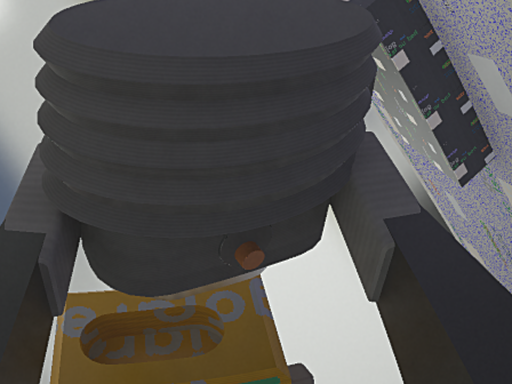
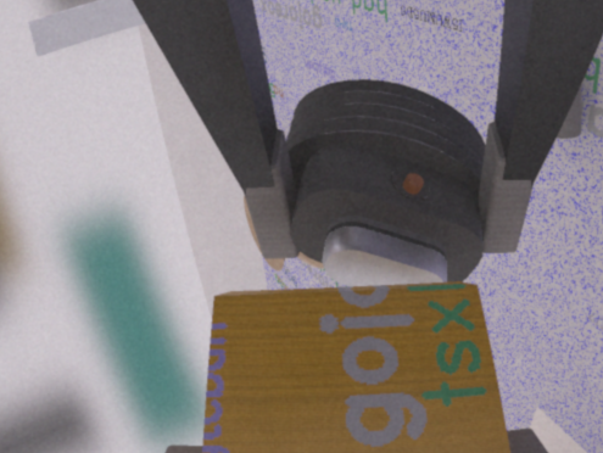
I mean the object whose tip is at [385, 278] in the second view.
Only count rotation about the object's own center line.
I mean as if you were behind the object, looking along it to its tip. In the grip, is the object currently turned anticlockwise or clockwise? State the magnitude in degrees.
Anticlockwise, 23°
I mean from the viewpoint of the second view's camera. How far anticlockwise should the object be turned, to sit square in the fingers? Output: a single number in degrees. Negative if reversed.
+23
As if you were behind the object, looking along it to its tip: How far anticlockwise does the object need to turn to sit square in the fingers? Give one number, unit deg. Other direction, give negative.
-23
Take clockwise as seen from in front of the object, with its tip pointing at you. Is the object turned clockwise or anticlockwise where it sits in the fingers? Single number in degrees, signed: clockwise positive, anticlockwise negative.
+23
